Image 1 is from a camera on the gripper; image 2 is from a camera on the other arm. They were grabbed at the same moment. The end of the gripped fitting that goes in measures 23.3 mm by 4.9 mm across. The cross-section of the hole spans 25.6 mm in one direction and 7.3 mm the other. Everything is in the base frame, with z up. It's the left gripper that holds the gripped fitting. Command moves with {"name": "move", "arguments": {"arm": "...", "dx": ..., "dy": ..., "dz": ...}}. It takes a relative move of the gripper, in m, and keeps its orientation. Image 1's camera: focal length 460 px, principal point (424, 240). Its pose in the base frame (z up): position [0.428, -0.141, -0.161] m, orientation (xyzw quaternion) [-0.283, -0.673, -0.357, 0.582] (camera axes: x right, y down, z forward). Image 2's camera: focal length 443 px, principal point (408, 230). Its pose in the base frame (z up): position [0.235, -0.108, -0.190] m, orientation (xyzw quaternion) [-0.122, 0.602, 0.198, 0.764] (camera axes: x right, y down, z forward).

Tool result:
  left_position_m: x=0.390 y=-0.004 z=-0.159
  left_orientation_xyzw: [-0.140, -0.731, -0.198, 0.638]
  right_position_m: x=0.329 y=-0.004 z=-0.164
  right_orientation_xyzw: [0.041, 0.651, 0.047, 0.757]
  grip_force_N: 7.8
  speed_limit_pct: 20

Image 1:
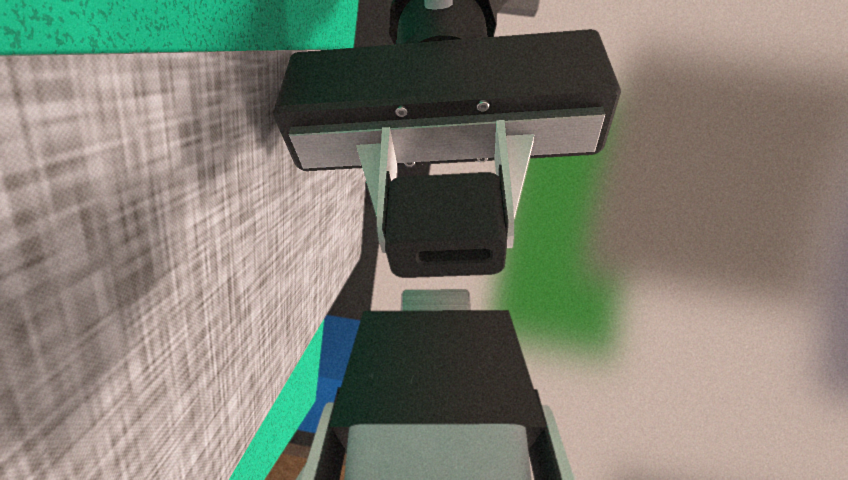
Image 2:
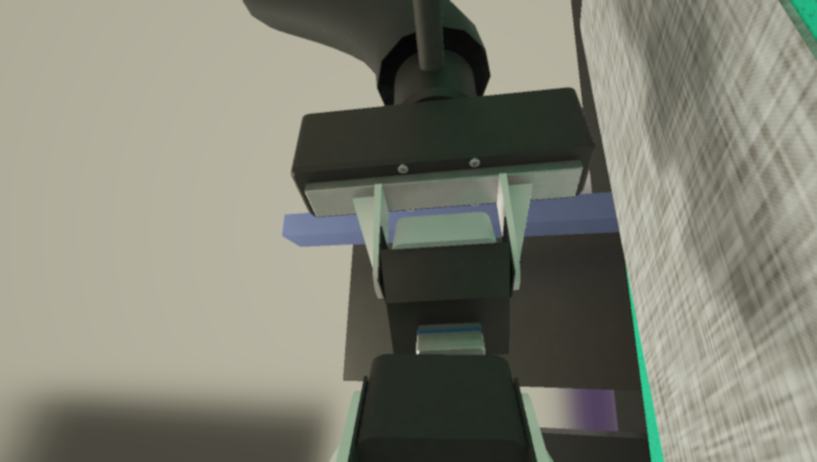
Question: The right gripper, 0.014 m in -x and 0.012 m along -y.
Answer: {"name": "move", "arguments": {"arm": "right", "dx": -0.014, "dy": -0.012, "dz": 0.000}}
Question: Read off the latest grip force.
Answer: 7.8 N
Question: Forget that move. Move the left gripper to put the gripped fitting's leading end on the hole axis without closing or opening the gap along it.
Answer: {"name": "move", "arguments": {"arm": "left", "dx": -0.001, "dy": -0.003, "dz": 0.006}}
